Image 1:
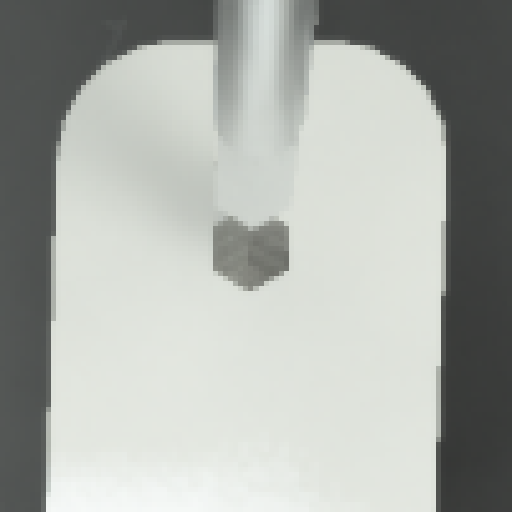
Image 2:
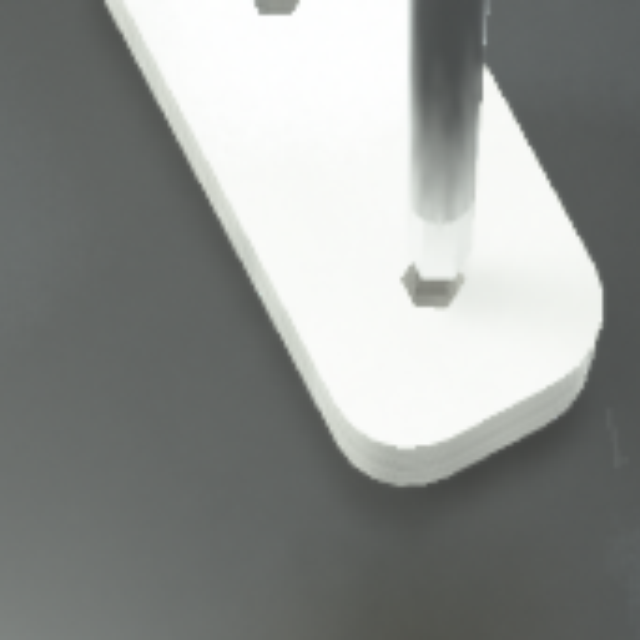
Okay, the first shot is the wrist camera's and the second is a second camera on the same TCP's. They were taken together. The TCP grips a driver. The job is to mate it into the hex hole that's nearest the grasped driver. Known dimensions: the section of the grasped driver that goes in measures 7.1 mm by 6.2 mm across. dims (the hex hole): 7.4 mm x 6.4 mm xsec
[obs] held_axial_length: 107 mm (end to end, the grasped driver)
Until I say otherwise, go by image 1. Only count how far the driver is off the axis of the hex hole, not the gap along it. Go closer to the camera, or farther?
Closer.
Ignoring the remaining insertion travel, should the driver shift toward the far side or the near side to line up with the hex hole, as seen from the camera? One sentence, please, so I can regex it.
It should shift toward the near side.
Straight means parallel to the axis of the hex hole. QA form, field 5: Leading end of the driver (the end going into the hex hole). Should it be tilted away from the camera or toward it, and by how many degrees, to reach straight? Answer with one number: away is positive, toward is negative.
-2.1°
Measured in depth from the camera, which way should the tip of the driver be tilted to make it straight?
Toward the camera
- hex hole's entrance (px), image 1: (250, 247)
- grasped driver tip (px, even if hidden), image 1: (253, 186)
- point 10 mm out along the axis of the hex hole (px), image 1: (255, 172)
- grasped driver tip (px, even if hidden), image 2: (439, 253)
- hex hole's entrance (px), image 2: (432, 280)
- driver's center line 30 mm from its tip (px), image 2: (445, 37)
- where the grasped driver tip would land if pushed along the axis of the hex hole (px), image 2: (437, 288)
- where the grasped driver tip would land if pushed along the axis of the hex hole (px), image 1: (251, 235)
